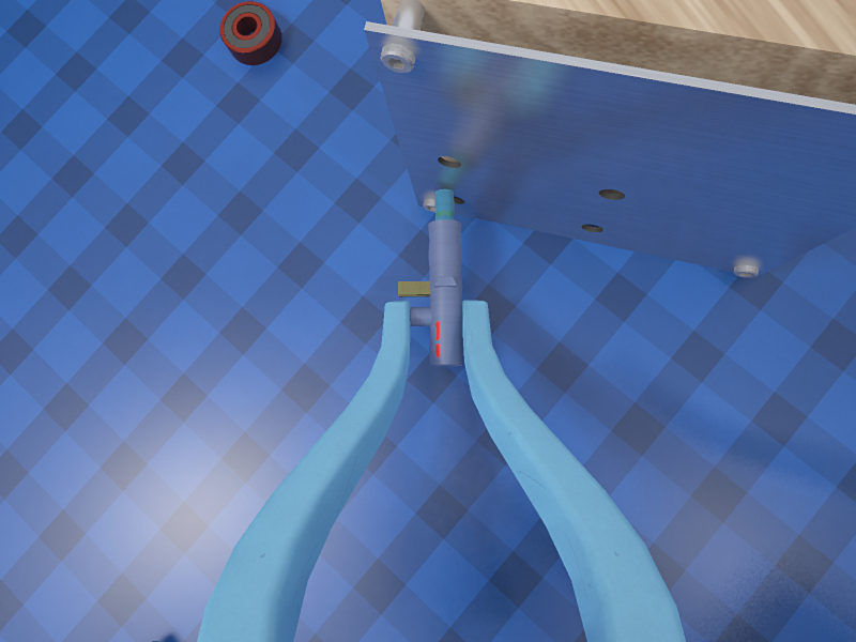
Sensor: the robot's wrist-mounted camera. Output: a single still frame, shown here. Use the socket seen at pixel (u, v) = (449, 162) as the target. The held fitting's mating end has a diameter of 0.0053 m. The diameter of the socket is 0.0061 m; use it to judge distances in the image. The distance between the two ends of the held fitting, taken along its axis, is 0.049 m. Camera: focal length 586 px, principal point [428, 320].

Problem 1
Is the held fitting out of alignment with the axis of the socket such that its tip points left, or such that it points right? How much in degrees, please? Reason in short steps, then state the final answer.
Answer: Tip at [444, 192]
30 mm back along its center line: [445, 296]
If it were straight, that would be at [418, 293]
The difference has a component of 27.3 px right
At about 3.62 px/mm, that's 27.3 / 3.62 = 7.5 mm
Its back end leans asin(7.5 / 30) = 14° that way, so its tip points left
So: left, 14°
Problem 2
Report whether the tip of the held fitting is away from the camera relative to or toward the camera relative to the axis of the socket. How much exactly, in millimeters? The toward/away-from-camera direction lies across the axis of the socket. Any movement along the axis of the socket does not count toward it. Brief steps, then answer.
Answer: Tip at [444, 192], socket at [449, 162]
Gap along the axis ≈ 0.8 mm
Pushed straight in, it lands at [445, 189]
Its miss has a component of 27.4 px away from the camera
Scale that way ≈ 1.41 px/mm
Offset = 27.4 / 1.41 = 19.4 mm
So: away, 19.4 mm
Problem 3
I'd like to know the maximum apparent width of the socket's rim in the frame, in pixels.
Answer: 24 px
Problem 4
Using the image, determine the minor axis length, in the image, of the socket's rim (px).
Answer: 10 px
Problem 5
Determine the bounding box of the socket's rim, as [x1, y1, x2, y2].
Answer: [437, 156, 461, 167]
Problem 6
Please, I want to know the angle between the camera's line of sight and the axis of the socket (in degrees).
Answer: 67°
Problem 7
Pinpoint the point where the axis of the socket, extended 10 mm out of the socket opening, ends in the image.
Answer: [439, 199]
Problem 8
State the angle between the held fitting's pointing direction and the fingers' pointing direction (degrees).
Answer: 40°
